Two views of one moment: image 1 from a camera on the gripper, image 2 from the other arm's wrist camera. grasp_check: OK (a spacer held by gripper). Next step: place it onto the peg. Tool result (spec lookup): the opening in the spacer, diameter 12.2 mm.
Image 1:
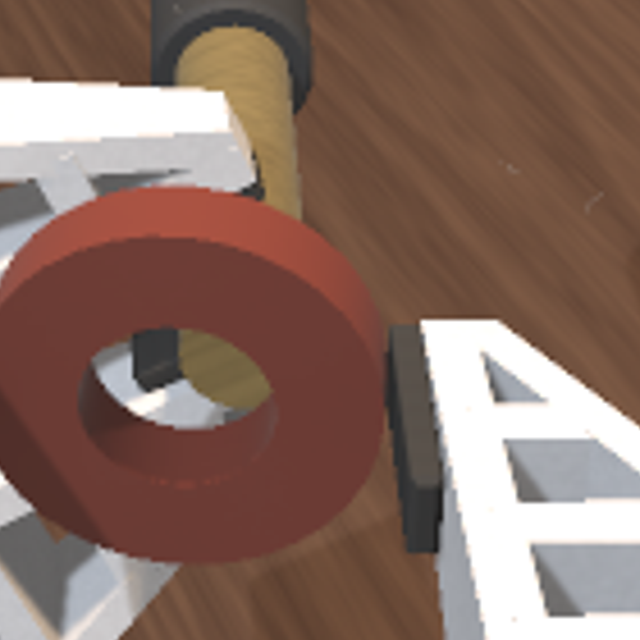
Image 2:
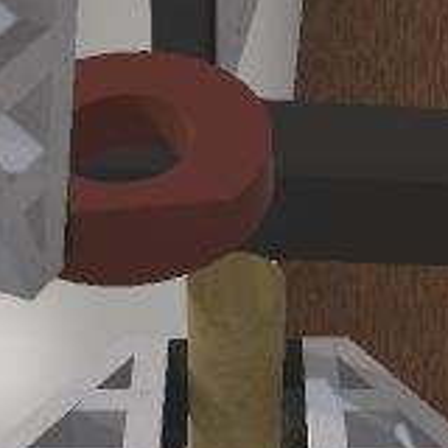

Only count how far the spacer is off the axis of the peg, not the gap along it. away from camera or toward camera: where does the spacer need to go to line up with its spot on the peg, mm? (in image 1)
away from camera, 9 mm
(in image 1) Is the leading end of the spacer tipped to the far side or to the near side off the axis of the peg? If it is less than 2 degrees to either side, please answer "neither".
neither
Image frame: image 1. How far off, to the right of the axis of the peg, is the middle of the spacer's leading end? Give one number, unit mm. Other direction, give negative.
-4
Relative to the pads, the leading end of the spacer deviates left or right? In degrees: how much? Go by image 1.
Right, 7 degrees
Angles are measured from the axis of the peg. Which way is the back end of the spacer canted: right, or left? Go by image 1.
It's canted left.
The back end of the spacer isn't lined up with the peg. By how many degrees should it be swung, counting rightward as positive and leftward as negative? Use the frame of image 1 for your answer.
+7°
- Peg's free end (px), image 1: (247, 355)
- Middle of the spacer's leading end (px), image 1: (186, 352)
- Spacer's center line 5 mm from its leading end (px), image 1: (177, 400)
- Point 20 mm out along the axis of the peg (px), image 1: (257, 550)
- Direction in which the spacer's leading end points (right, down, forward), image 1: [0.11, -0.55, 0.83]
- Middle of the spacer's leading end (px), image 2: (130, 188)
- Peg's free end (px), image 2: (236, 282)
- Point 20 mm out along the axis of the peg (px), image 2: (237, 97)
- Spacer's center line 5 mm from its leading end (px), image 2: (124, 144)
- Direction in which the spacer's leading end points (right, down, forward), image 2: [0.04, 0.72, 0.70]
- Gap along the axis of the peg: 11 mm
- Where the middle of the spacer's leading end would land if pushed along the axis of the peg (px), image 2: (134, 284)
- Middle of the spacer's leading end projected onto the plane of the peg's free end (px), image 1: (184, 255)
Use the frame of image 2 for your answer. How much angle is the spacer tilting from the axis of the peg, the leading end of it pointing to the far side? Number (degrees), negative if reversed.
+6
